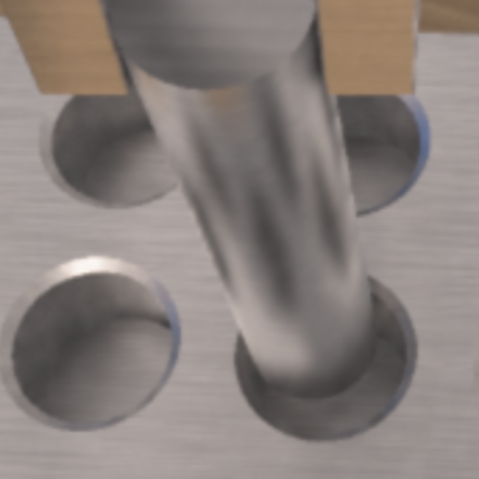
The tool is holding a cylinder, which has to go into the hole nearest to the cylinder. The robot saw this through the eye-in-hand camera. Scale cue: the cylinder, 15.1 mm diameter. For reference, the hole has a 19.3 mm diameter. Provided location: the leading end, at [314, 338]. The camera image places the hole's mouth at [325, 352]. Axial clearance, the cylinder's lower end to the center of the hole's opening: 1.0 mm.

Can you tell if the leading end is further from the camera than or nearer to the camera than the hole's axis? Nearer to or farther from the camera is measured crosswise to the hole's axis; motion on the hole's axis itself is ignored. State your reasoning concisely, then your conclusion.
Leading end at [314, 338], hole at [325, 352]
Gap along the axis ≈ 1.0 mm
Pushed straight in, it lands at [315, 341]
Its miss has a component of 13.3 px further from the camera
Scale that way ≈ 7.88 px/mm
Offset = 13.3 / 7.88 = 1.7 mm
Answer: further
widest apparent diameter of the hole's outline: 162 px
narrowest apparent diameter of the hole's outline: 151 px
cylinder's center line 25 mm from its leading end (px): [290, 260]
